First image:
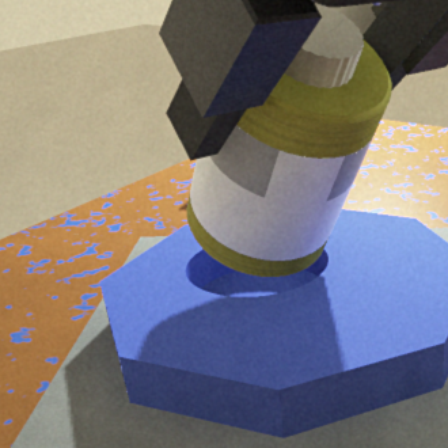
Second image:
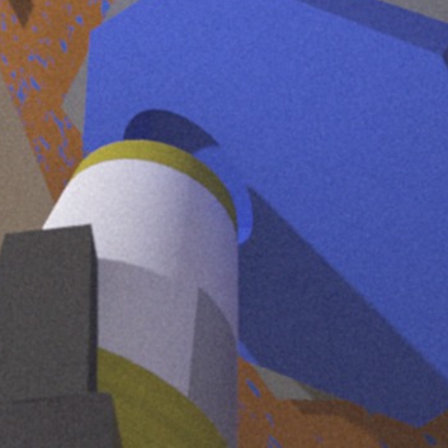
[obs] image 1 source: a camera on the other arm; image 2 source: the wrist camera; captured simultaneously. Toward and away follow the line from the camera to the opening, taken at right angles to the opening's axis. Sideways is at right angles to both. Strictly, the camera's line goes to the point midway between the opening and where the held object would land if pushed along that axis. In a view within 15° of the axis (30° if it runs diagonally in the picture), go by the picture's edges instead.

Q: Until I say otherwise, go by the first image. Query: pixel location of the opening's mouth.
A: (258, 262)

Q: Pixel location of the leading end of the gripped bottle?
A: (258, 223)

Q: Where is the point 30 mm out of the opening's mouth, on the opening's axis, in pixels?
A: (251, 200)

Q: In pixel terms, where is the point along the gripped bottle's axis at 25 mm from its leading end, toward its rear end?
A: (270, 184)

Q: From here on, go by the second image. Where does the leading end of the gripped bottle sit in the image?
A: (150, 208)

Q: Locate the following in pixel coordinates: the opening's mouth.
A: (179, 182)

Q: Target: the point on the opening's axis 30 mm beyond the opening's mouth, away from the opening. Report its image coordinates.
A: (126, 224)

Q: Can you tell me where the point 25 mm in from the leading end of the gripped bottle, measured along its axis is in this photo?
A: (135, 263)

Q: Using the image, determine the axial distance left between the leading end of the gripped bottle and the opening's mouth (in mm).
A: 19

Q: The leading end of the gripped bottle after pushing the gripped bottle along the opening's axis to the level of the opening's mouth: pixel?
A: (182, 181)

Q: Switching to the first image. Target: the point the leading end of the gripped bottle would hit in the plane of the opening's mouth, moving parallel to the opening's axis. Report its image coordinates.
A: (262, 263)

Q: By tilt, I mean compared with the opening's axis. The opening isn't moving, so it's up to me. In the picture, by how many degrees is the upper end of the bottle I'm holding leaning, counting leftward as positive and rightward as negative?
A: -15.5°

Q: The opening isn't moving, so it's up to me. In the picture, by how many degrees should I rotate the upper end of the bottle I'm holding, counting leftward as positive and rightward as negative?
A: 15.5°

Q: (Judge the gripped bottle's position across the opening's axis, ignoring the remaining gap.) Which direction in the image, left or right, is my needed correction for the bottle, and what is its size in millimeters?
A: Left, 2 mm

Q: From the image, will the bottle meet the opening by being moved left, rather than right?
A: Yes

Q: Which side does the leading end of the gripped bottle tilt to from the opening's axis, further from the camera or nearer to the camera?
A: Further

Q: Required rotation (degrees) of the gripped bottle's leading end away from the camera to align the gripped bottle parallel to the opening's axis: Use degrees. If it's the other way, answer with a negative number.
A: -26.8

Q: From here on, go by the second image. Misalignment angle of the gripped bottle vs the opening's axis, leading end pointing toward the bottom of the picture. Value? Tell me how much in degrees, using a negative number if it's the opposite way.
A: -23.0

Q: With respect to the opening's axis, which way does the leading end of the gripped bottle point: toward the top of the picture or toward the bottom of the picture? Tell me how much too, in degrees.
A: 23.0° up

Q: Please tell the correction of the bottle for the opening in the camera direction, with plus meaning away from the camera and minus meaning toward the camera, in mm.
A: +2 mm

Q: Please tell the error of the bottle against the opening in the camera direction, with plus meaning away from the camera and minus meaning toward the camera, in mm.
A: -2 mm
